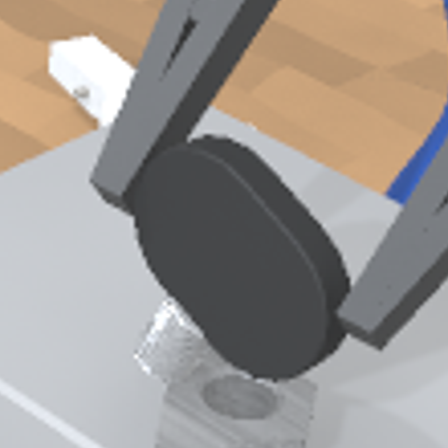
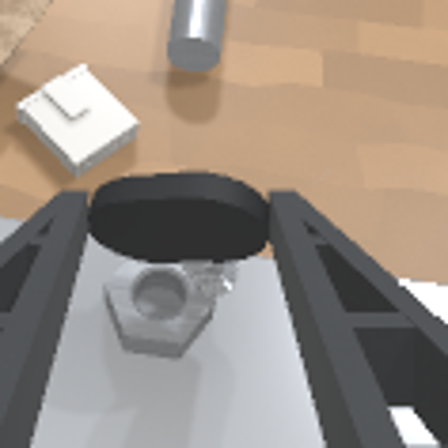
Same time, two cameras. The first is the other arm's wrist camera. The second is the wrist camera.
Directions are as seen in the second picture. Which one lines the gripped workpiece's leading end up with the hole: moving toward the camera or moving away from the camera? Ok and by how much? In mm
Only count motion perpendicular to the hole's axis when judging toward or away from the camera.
4.3 mm toward

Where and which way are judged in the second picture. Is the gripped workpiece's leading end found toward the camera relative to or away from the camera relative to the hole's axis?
away

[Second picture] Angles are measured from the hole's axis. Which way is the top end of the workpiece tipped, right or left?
It's tipped left.

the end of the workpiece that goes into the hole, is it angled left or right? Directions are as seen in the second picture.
right

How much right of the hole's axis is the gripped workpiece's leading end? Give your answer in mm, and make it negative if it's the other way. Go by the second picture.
9.3

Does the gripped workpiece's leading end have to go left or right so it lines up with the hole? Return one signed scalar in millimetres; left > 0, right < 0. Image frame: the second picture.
9.3

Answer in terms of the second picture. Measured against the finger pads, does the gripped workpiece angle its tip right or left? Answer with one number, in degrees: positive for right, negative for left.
20
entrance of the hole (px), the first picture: [240, 393]
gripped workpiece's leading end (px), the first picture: [162, 357]
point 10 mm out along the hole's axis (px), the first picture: [253, 325]
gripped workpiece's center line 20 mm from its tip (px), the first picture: [237, 261]
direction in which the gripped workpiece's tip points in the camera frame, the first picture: [-0.34, 0.52, 0.78]
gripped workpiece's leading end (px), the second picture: [217, 277]
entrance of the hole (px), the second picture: [160, 292]
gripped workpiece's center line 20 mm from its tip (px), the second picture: [179, 221]
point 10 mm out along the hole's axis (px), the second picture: [164, 267]
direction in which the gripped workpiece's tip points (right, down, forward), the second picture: [0.34, 0.63, 0.70]
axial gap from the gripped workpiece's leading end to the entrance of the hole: 1.6 mm
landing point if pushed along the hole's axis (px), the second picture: [216, 281]
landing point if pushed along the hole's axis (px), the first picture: [161, 367]

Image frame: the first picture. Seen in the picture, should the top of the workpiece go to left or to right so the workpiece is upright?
left

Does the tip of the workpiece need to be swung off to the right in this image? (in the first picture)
Yes.
